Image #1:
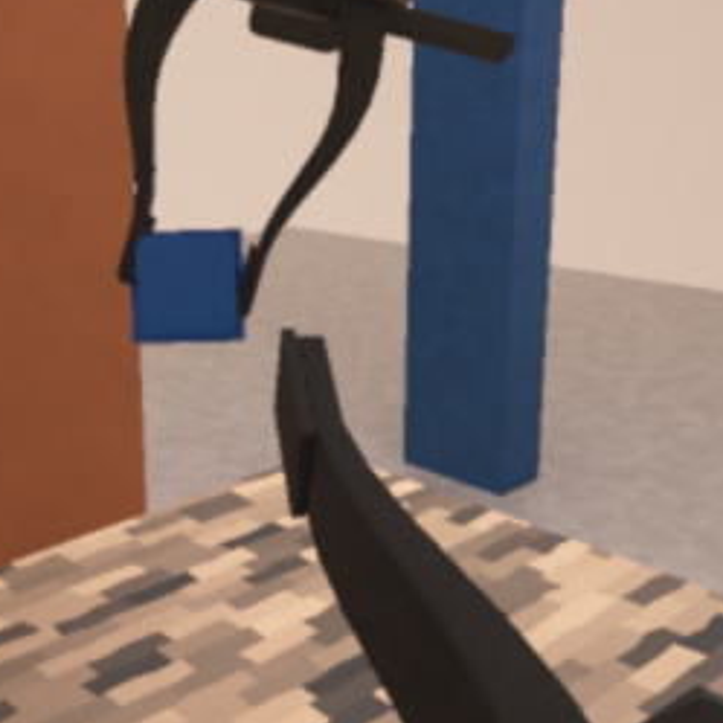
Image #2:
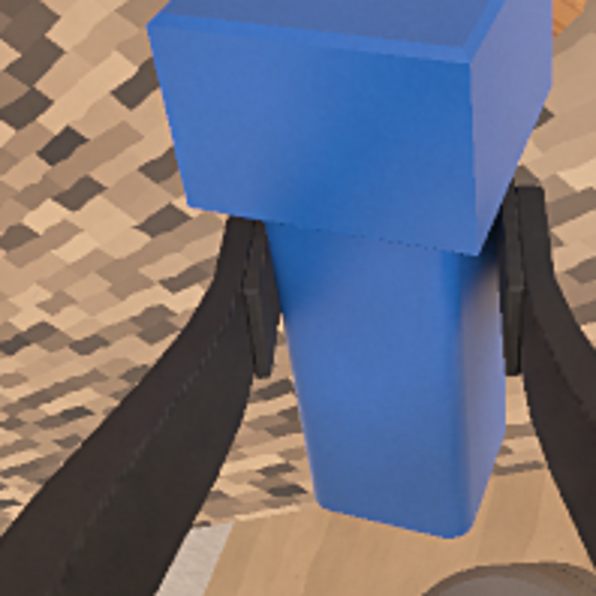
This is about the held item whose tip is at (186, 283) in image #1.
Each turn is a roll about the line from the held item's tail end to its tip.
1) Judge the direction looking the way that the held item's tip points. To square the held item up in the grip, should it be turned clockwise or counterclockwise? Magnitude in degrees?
Counterclockwise, 18.0°
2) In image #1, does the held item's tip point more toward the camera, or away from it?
Toward
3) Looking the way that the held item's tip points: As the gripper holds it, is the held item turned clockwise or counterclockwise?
Clockwise
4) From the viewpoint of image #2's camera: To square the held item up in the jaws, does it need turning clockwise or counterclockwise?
Counterclockwise
